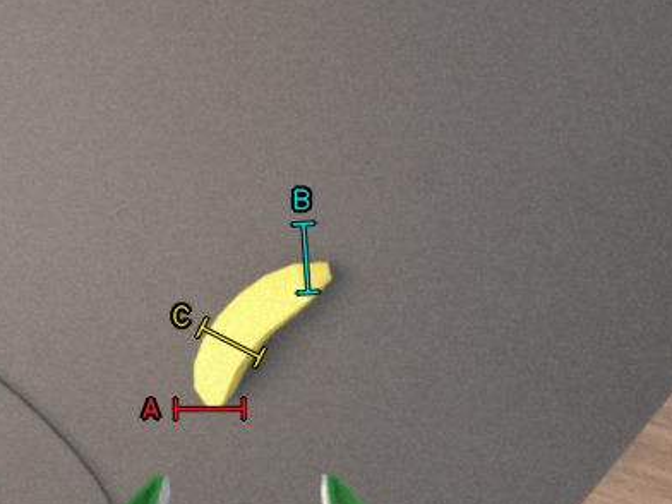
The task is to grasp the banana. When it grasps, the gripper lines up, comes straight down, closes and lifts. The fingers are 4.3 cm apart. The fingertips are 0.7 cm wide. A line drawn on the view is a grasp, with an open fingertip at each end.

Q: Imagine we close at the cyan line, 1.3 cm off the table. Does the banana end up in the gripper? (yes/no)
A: no
